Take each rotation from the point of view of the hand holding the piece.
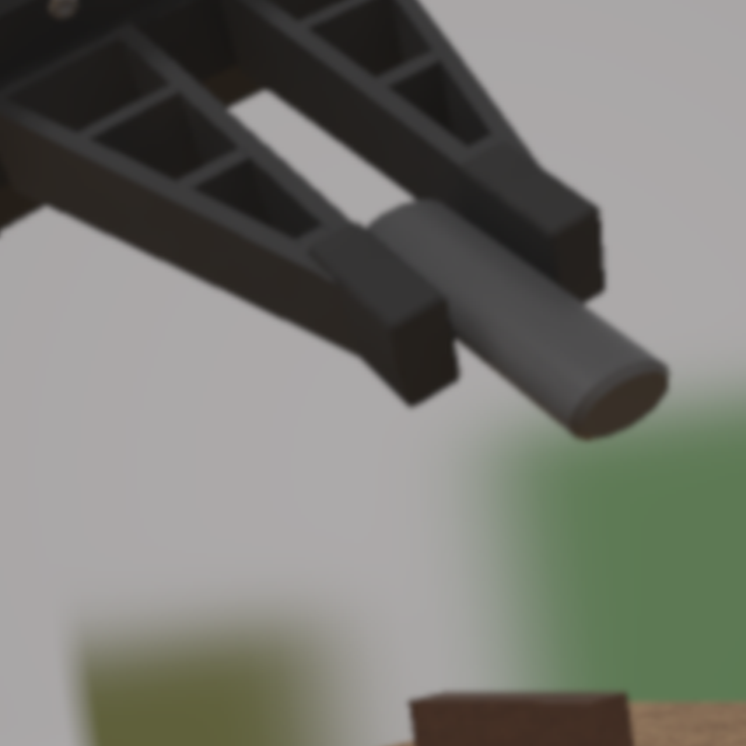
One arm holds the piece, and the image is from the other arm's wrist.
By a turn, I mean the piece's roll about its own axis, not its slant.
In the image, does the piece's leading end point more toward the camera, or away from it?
Toward
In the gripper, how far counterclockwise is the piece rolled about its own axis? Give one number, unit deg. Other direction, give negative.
14
